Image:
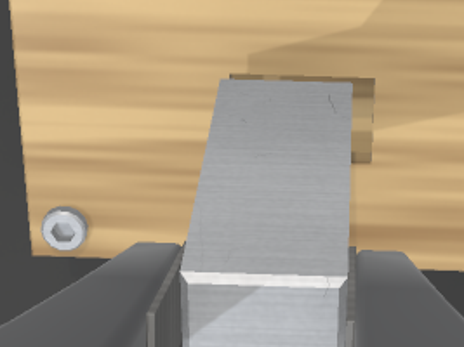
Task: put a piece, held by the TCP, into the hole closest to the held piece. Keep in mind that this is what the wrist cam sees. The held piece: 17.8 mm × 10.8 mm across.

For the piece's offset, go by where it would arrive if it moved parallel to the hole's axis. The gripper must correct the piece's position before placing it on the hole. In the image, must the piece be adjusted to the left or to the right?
To the right
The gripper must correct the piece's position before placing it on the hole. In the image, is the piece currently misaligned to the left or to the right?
To the left
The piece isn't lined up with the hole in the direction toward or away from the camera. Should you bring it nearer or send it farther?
Farther
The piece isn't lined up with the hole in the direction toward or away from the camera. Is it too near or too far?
Too near
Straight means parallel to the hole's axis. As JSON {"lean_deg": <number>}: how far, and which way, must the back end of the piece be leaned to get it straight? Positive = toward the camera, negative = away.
{"lean_deg": 2}
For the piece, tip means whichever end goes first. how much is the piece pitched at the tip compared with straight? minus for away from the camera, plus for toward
+2°
